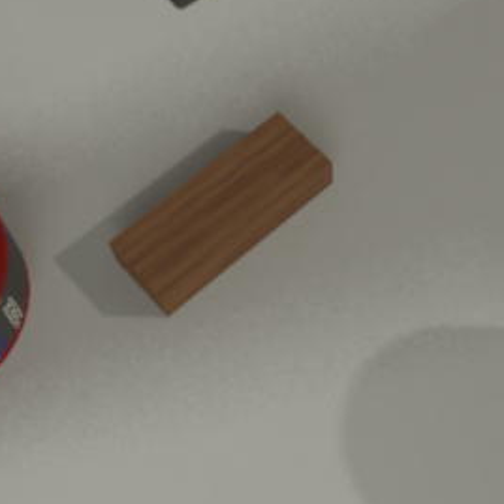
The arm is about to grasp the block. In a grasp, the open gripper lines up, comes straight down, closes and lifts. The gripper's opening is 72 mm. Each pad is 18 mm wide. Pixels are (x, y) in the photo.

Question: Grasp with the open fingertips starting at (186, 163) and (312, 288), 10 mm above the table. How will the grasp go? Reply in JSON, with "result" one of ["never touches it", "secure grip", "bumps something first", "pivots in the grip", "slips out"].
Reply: {"result": "secure grip"}
